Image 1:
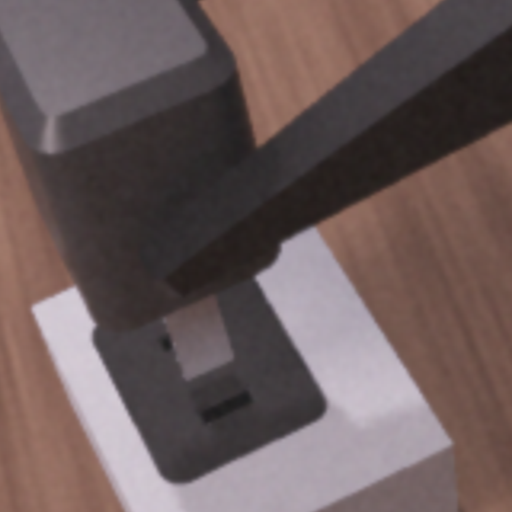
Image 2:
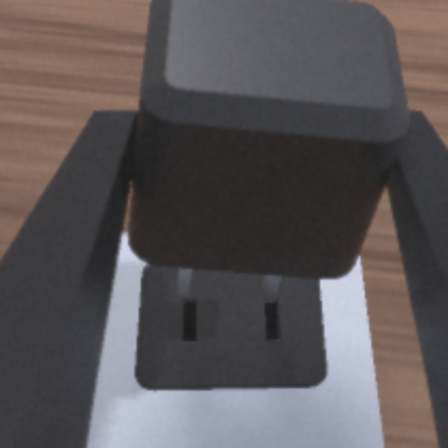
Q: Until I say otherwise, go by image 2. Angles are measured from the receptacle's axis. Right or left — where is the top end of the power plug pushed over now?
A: It is pushed over to the right.
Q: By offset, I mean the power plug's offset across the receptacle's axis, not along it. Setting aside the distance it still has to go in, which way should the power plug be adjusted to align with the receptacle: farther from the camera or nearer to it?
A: Nearer
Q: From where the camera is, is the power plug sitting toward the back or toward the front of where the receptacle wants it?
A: back
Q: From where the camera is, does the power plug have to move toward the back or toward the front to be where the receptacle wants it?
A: front
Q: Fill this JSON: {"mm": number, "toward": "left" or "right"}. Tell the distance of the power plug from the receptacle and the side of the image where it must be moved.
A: {"mm": 0.6, "toward": "right"}
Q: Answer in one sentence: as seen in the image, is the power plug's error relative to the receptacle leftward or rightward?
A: Its error is leftward.
